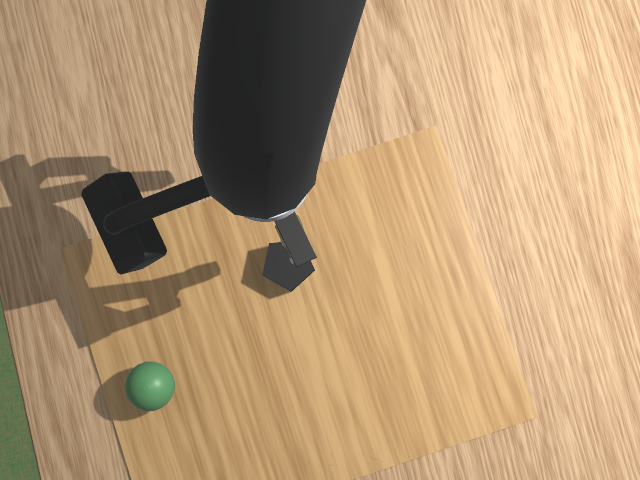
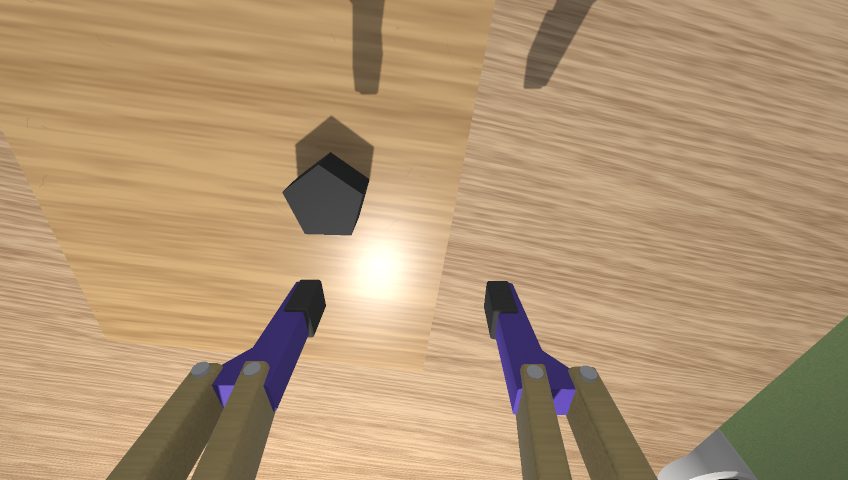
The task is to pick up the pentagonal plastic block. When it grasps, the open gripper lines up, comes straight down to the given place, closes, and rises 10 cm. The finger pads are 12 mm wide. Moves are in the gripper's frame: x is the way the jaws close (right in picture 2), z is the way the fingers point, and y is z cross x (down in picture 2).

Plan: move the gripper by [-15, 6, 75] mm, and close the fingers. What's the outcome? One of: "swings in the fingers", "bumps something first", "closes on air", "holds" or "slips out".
bumps something first

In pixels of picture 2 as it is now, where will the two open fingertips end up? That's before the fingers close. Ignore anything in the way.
[334, 223] and [442, 223]

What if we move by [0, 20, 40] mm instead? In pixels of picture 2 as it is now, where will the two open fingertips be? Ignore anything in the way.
[349, 274] and [470, 275]

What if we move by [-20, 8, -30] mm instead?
[246, 364] and [436, 366]

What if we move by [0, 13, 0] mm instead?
[328, 316] and [482, 317]

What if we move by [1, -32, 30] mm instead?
[332, 193] and [482, 194]
